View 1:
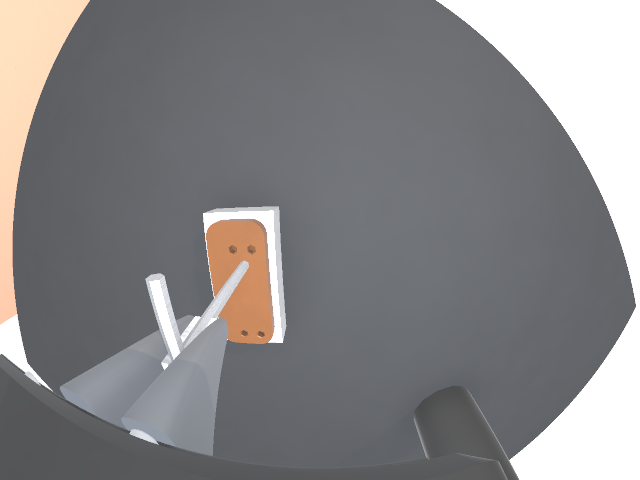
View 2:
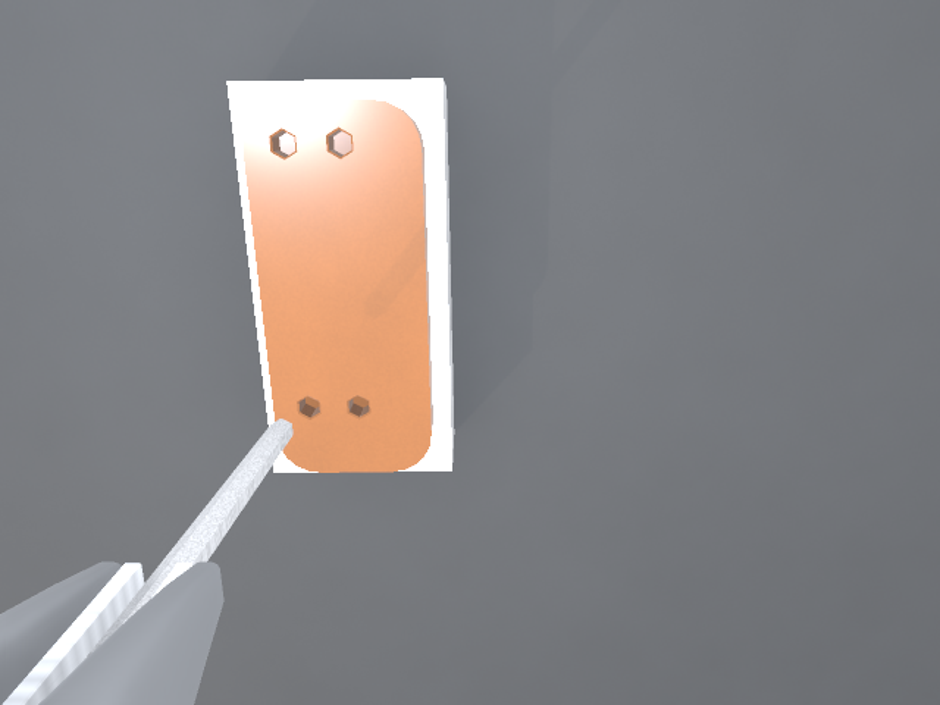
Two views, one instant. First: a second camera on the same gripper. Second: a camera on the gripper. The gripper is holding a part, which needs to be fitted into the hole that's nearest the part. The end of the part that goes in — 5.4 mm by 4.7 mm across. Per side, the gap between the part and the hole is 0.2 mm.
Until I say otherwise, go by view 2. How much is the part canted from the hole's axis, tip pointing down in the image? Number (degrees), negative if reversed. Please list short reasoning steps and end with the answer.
Tip at (282, 428)
30 mm back along its center line: (236, 492)
If it were straight, that would be at (237, 498)
The difference has a component of 6.2 px up in the image
At about 4.85 px/mm, that's 6.2 / 4.85 = 1.3 mm
Its tail end leans asin(1.3 / 30) = 2° that way, so its tip points down in the image
Answer: 2
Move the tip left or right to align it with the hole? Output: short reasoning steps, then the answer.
Tip at (282, 428), hole at (309, 407)
Gap along the axis ≈ 19.7 mm
Pushed straight in, it lands at (303, 396)
Its miss has a component of 4.3 px left
Scale that way ≈ 3.89 px/mm
Offset = 4.3 / 3.89 = 1.1 mm
Answer: Right
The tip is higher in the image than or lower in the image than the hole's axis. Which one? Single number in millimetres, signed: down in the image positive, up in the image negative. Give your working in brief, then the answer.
Tip at (282, 428), hole at (309, 407)
Gap along the axis ≈ 19.7 mm
Pushed straight in, it lands at (303, 396)
Its miss has a component of 11.7 px up in the image
Scale that way ≈ 3.61 px/mm
Offset = 11.7 / 3.61 = 3.2 mm
Answer: -3.2
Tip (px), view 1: (245, 264)
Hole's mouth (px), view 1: (251, 249)
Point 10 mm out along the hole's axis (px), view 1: (247, 254)
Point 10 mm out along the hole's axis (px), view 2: (299, 424)
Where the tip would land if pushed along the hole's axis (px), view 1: (253, 254)
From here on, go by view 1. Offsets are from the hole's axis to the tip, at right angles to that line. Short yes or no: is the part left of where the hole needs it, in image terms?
No
